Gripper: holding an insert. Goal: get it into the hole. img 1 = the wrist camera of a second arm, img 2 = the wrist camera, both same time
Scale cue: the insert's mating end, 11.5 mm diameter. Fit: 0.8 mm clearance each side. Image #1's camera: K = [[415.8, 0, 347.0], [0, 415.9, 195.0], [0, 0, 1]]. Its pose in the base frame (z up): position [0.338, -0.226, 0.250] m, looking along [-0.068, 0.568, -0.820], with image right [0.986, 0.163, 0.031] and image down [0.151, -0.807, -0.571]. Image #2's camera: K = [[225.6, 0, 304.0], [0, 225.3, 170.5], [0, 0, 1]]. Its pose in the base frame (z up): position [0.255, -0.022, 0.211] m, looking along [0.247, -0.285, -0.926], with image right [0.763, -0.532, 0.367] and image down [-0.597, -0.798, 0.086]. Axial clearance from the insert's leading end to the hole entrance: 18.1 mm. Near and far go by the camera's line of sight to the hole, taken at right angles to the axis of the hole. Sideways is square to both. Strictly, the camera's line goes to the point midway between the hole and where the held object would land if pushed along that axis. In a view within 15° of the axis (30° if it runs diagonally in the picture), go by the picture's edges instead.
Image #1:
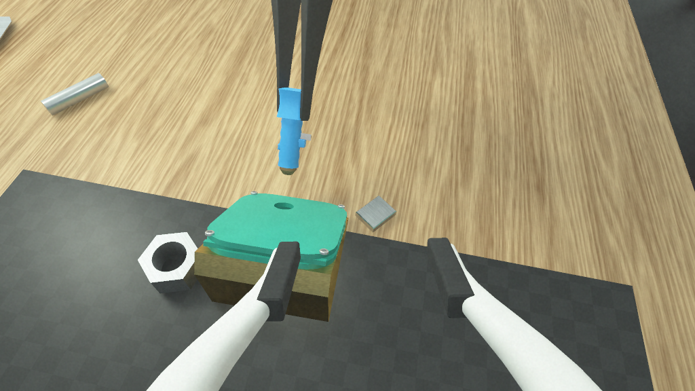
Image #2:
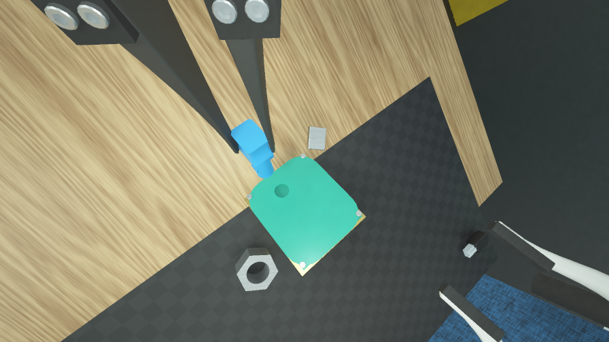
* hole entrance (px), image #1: (284, 205)
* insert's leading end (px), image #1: (287, 173)
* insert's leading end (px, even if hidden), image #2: (266, 173)
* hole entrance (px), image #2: (281, 190)
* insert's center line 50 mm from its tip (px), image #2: (251, 140)
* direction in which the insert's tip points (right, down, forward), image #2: [0.04, 0.42, 0.91]
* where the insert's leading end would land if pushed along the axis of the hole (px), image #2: (270, 181)
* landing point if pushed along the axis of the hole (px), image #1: (285, 198)
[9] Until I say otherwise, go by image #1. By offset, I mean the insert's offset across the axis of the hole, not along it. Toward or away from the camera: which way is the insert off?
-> Away from the camera
